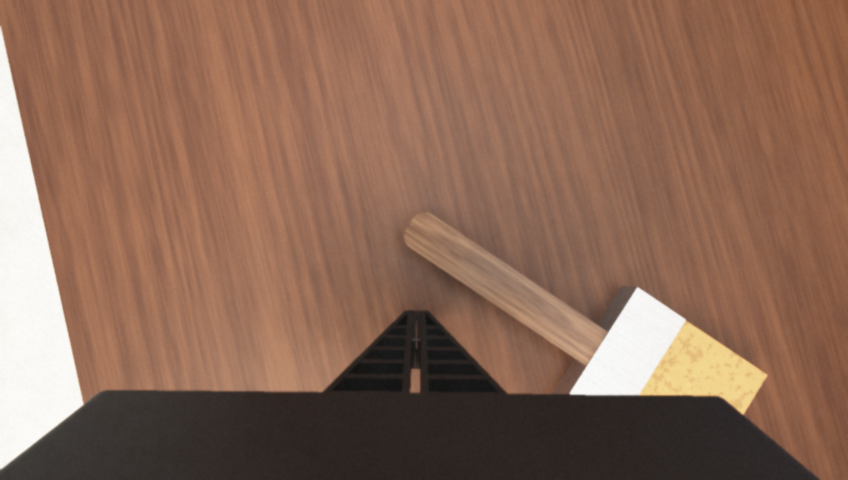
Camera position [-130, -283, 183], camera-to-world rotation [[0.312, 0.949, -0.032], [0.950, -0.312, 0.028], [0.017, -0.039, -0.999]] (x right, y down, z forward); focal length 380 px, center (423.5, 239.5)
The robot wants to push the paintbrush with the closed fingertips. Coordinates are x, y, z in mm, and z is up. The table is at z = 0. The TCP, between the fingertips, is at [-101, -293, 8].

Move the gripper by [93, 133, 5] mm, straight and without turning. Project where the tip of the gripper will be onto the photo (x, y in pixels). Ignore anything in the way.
[765, 429]

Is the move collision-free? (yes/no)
no

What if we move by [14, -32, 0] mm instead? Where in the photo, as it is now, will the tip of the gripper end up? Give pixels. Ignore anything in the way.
[358, 376]

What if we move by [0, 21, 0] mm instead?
[459, 309]
